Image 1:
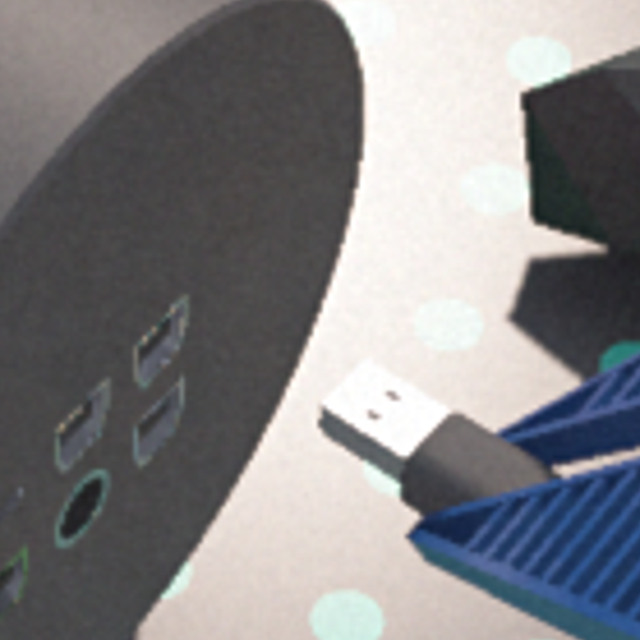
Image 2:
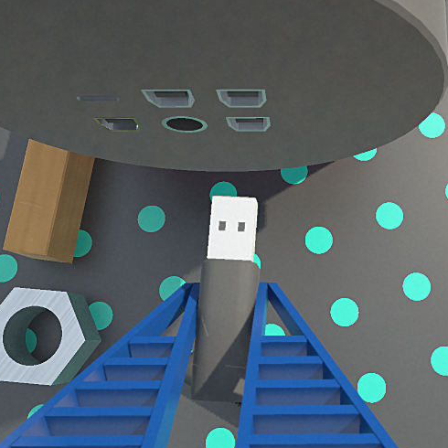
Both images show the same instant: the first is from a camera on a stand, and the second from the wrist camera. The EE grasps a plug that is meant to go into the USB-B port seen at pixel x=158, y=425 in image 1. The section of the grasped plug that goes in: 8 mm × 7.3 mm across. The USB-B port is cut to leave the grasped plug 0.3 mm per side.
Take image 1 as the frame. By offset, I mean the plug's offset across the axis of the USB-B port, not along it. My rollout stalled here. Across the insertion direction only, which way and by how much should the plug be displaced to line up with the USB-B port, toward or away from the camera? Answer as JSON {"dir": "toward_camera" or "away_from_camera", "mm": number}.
{"dir": "away_from_camera", "mm": 19}

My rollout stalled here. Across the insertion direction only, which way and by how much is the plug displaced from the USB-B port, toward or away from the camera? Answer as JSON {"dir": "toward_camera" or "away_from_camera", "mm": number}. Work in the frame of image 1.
{"dir": "toward_camera", "mm": 19}

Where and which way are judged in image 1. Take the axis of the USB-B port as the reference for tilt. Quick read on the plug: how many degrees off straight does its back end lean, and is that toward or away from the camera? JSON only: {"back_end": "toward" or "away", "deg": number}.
{"back_end": "toward", "deg": 2}

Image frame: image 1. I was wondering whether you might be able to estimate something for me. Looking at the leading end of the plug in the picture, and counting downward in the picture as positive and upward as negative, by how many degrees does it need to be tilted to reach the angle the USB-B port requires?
+3°

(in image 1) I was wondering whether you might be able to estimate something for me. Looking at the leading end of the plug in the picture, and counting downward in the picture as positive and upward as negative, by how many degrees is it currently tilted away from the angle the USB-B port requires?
-3°

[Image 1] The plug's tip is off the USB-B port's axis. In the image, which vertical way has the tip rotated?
Up

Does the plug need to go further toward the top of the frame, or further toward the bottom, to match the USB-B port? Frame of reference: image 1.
Further toward the bottom

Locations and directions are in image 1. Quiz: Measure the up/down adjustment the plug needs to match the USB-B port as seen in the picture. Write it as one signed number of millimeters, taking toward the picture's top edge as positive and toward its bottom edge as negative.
-13 mm

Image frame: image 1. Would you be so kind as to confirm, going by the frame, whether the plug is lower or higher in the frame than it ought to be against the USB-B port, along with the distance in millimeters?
Higher, 13 mm
